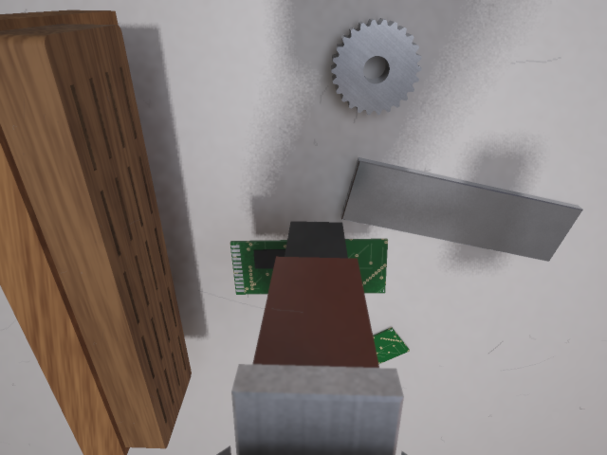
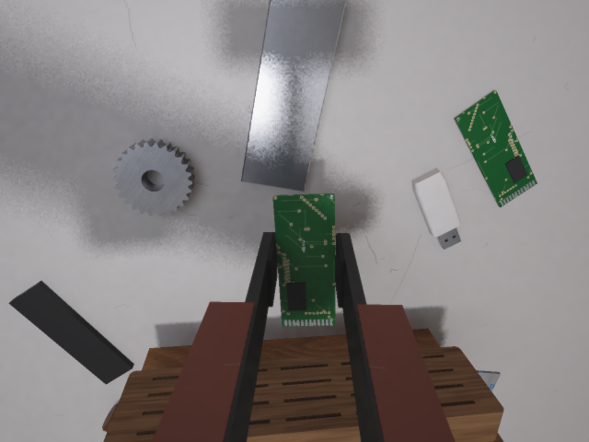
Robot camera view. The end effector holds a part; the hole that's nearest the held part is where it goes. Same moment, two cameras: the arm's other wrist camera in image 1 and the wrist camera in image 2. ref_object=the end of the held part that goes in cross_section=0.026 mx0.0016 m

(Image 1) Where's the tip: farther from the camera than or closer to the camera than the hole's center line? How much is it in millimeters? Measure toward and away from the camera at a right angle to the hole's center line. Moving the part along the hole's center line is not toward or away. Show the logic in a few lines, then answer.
Image 1: tip at [233, 268], hole at [151, 266]
Image 2: tip at [308, 325], hole at [307, 381]
Let g be the gap along the axis, d the offset away from image 1's camera, and s the offset downward in image 1
s ≈ 0.0 mm
In image 1 it looks 33.6 mm out along the axis: 0.93 g + 0.38 d = 33.6
In image 2 it looks 0.1 mm across the axis (right is positive): 0.47 d + 0.88 s = 0.1
Solving: g = 36.0 mm, d = 0.2 mm
Final answer: 0.2 mm farther
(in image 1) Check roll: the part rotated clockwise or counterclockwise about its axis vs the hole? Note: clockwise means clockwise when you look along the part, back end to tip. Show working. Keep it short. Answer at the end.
Across its tip, its midline runs from [230, 241] to [236, 293]
Matched to the hole, that would run from [229, 243] to [237, 291]
So it's rolled about 8° clockwise
Final answer: clockwise
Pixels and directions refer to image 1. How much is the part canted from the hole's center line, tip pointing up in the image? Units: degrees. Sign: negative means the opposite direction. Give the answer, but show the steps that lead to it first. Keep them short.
Tip at [233, 268]
50 mm back along its center line: [346, 266]
If it were straight, that would be at [346, 271]
The difference has a component of 4.4 px up in the image
At about 2.29 px/mm, that's 4.4 / 2.29 = 1.9 mm
Its back end leans asin(1.9 / 50) = 2° that way, so its tip points down in the image
Final answer: -2
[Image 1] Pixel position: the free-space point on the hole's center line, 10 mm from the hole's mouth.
[174, 266]
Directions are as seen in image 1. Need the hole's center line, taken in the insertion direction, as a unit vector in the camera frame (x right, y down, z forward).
[-1.00, -0.02, 0.02]
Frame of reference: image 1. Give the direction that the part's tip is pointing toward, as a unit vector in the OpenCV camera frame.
[-1.00, 0.02, 0.04]
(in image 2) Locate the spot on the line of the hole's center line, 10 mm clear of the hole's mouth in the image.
[307, 367]
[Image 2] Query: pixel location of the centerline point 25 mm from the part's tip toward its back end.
[306, 281]
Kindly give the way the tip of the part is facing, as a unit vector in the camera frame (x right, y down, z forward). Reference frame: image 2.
[0.04, 0.92, 0.39]
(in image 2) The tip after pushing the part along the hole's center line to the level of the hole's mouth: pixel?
[307, 381]
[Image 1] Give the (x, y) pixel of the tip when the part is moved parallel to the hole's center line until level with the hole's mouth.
[151, 266]
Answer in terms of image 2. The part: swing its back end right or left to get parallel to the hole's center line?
right
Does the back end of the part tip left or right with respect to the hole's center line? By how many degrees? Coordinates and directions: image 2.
3° left
